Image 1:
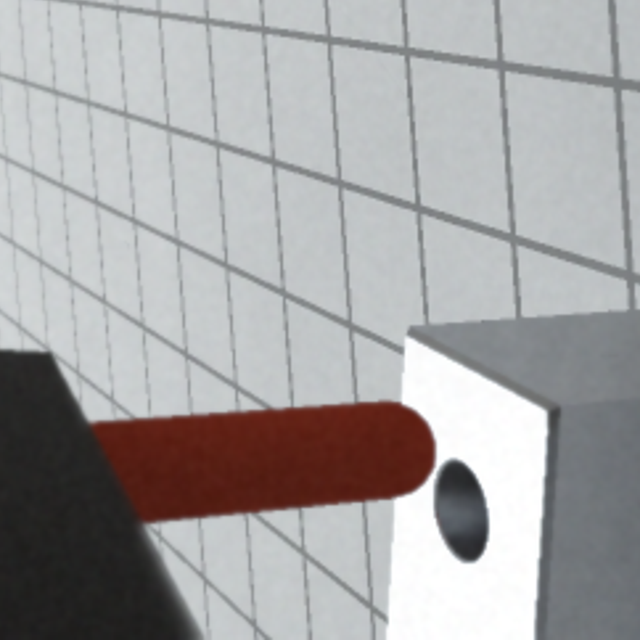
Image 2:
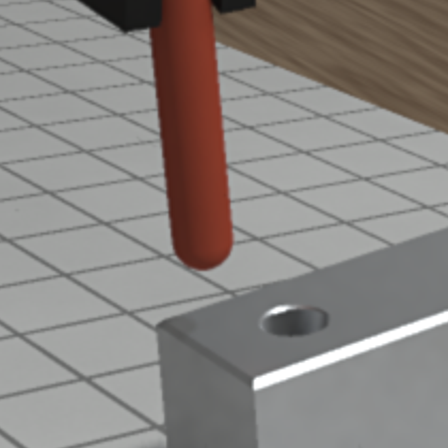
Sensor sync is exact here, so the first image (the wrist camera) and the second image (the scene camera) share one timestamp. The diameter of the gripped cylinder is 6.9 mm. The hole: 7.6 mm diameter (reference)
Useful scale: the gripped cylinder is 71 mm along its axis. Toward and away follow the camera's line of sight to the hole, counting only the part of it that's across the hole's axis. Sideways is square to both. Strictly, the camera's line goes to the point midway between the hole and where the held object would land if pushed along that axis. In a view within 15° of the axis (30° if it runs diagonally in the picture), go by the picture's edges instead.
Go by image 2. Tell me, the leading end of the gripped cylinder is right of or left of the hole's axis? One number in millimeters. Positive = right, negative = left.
-9.7

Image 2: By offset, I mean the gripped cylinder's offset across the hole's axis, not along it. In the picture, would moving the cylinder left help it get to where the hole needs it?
No
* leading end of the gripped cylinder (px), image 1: (429, 445)
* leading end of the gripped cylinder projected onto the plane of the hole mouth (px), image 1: (507, 437)
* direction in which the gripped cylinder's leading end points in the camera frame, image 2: [0.07, 0.90, 0.42]
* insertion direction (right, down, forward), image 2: [0.05, 0.91, 0.41]
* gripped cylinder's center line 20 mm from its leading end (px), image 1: (189, 466)
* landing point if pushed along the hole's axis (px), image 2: (209, 324)
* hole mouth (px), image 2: (294, 320)
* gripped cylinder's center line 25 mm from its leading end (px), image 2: (184, 57)
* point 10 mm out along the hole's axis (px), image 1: (353, 524)
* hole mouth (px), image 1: (460, 510)
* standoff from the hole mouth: 7.1 mm
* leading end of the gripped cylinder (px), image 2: (205, 267)

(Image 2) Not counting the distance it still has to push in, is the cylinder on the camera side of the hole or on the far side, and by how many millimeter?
On the far side, 0.6 mm.
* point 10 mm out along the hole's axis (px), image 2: (289, 240)
